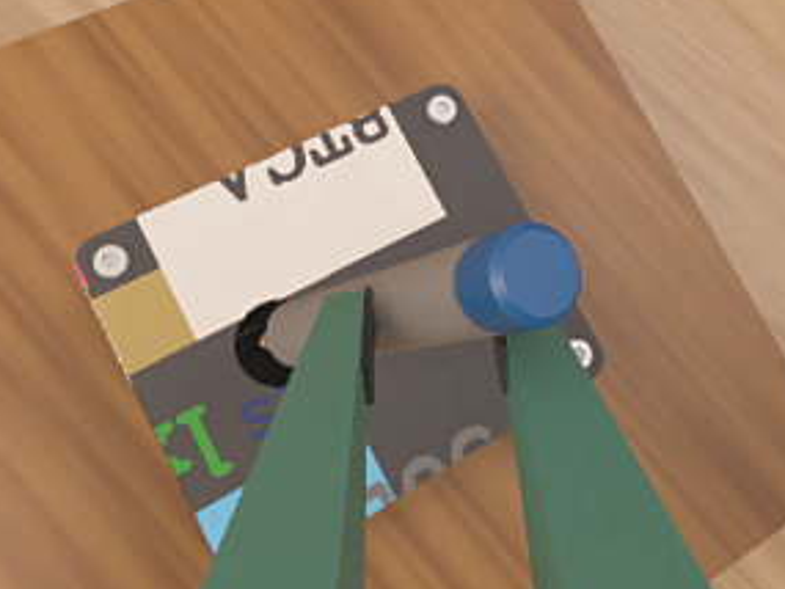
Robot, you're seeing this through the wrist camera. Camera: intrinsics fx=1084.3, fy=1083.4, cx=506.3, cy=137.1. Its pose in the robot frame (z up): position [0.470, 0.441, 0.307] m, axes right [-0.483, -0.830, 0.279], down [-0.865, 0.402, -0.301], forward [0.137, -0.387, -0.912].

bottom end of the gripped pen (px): (263, 342)
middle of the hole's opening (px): (279, 342)
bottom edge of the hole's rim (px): (276, 387)
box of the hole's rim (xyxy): [234, 298, 323, 387]
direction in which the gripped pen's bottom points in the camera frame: [-0.48, 0.23, 0.84]
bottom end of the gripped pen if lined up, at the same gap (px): (279, 342)
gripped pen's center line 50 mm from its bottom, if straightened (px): (290, 294)
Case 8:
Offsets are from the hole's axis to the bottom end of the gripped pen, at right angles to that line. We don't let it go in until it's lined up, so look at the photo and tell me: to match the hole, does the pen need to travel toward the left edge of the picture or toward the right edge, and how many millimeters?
Toward the right edge, 3 mm
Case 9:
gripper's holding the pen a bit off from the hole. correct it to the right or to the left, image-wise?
to the right
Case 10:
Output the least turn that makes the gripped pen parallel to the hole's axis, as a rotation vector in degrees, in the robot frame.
[-10, 9, 0]
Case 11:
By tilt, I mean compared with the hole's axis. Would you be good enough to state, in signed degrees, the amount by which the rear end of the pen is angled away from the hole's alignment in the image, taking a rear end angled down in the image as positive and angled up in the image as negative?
+2.6°
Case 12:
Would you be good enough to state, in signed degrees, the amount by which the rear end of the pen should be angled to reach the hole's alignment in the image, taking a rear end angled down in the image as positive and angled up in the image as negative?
-2.6°
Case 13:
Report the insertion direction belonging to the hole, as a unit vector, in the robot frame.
[0.00, 0.00, -1.00]
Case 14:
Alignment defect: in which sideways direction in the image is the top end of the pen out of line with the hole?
Right
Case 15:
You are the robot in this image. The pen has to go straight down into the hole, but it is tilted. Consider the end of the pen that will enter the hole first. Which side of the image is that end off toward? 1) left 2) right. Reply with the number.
1
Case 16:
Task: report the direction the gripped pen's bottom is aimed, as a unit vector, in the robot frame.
[0.15, 0.17, -0.97]
